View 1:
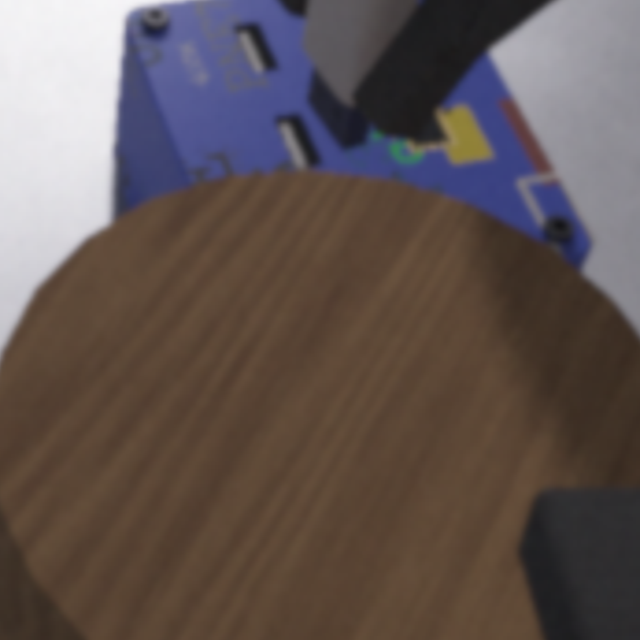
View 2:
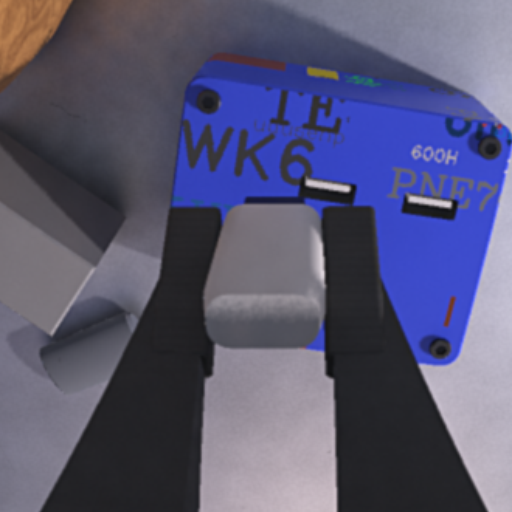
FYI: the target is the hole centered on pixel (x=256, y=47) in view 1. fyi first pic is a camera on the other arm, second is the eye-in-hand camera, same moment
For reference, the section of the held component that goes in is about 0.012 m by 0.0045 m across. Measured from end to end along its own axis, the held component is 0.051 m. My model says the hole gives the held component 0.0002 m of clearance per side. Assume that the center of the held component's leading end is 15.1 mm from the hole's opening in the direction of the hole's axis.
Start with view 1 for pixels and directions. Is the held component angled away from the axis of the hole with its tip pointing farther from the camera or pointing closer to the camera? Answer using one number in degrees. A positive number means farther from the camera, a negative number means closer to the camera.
0.2
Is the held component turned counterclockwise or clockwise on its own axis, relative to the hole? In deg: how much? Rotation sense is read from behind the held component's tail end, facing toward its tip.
9.9 deg counterclockwise
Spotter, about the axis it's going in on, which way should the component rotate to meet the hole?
Clockwise
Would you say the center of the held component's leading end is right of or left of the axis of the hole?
right
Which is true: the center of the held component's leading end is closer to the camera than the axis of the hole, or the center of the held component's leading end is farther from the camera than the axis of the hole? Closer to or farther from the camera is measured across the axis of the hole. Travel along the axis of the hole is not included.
closer
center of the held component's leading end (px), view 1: (335, 123)
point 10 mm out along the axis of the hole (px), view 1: (263, 4)
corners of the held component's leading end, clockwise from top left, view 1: (305, 101), (329, 94), (367, 144), (342, 152)
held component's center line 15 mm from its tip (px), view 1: (350, 53)
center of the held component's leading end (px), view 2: (275, 206)
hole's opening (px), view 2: (430, 206)
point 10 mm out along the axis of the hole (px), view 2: (437, 222)
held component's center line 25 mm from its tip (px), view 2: (269, 254)
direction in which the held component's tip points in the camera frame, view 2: [-0.02, -0.24, 0.97]
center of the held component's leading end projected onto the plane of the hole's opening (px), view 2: (277, 184)
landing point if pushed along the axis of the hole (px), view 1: (321, 187)
